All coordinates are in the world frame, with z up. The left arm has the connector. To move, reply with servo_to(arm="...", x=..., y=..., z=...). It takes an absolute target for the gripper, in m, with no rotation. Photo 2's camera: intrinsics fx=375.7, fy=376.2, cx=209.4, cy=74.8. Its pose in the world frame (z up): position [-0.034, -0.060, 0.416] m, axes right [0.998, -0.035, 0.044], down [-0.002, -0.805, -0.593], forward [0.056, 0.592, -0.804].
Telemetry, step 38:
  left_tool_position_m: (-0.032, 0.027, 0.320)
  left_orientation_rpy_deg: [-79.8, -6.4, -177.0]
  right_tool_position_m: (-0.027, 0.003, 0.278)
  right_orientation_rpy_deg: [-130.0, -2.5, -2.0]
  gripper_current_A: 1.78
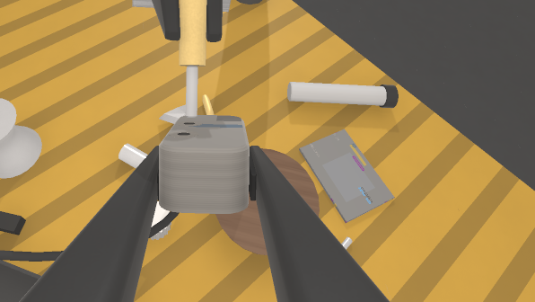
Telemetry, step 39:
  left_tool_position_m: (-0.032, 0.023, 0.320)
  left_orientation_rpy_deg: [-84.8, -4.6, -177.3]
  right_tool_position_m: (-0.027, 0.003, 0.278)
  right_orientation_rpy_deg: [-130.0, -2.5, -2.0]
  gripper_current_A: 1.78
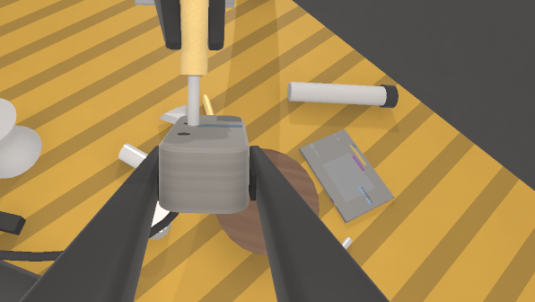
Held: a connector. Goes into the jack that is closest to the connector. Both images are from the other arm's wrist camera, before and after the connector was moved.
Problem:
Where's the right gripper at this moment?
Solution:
(-0.027, 0.003, 0.278)
